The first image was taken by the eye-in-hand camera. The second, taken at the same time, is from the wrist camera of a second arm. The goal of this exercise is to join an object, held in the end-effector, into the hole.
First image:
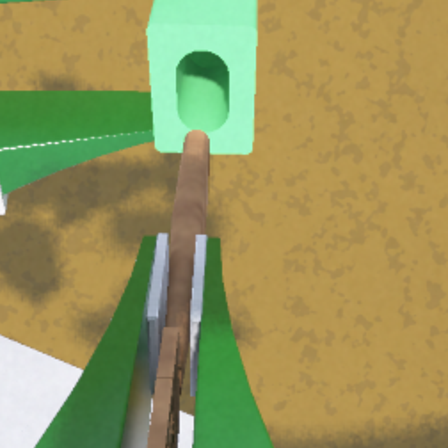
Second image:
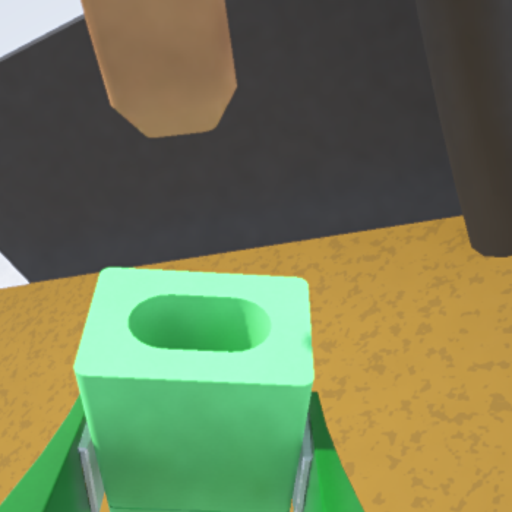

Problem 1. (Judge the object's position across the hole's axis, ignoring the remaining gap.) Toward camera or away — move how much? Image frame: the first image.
1.9 mm away from the camera.
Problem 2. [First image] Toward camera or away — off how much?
1.9 mm toward the camera.
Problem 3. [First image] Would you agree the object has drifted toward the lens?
Yes
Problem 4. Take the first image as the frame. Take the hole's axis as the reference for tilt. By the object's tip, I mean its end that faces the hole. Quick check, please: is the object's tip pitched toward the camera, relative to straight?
No
